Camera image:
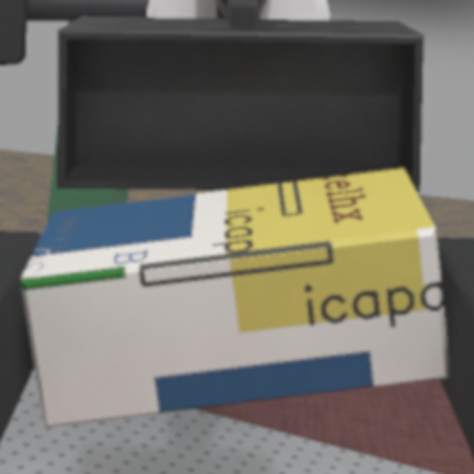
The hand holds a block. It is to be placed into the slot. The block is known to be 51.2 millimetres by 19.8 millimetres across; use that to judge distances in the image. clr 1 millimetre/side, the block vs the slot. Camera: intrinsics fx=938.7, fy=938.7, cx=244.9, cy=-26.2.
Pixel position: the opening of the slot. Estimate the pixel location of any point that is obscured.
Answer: (240, 112)

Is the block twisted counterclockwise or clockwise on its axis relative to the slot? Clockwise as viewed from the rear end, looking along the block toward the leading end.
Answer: counterclockwise

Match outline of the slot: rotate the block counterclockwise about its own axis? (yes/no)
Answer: no

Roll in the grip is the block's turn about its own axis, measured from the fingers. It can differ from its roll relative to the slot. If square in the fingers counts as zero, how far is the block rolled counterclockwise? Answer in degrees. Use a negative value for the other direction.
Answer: 8

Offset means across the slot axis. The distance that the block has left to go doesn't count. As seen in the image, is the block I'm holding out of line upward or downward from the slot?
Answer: downward

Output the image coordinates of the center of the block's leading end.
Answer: (236, 252)

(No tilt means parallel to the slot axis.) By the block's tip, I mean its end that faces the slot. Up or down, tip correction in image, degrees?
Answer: Down 5°

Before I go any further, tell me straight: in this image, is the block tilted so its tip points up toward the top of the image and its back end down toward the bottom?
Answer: Yes

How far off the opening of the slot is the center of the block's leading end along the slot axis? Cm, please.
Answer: Hard to tell when looking along the axis: about 0.00 to 1.30 cm. A side view would help.

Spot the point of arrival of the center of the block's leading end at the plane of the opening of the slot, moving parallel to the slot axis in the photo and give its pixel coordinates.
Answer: (236, 240)

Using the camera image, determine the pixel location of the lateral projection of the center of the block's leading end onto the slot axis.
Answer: (240, 119)

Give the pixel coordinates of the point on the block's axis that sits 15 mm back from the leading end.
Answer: (237, 301)

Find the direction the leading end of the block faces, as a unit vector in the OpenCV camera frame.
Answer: [-0.02, -0.13, 0.99]

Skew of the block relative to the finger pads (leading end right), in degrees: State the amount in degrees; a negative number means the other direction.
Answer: -1

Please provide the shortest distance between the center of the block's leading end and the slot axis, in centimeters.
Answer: 1.97
